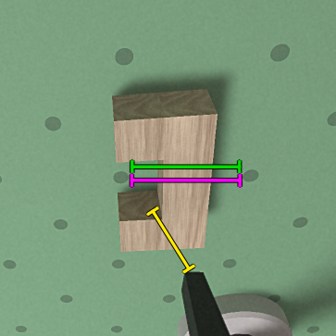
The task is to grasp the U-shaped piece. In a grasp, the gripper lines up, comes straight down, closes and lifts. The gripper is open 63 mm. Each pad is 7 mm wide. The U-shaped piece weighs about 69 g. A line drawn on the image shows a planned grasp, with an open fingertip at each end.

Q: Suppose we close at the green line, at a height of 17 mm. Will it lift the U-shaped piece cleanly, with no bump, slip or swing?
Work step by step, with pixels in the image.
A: Open fingertips: (132, 166) and (239, 166)
Way in: clear.
The fingers overlap it by 11 mm from their tips.
Width at the pads: 27 mm
Once gripped, the pads press on it head-on.
Weight: about 69 g
Center of mass: (167, 175), 13 mm horizontally from the middle of where it's gripped
The pads can hold that.
Answer: Yes.
